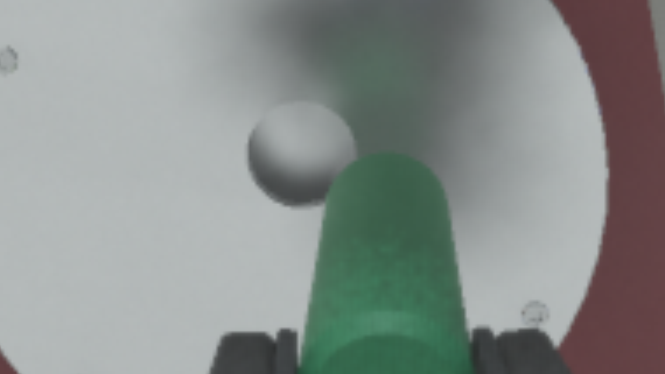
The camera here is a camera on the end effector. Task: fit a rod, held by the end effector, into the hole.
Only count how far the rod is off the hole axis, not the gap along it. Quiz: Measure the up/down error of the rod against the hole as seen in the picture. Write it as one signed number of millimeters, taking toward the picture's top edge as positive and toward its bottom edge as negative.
-2.1 mm
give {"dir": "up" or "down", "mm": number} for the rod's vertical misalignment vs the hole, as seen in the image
{"dir": "down", "mm": 2.1}
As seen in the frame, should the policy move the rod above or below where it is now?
Above
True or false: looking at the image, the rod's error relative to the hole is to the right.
True
